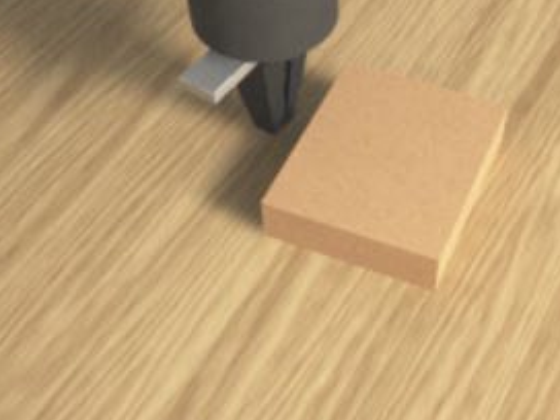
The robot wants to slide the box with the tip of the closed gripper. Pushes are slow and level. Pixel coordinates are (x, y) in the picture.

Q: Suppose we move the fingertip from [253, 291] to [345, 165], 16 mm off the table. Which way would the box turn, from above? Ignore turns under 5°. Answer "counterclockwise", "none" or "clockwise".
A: clockwise
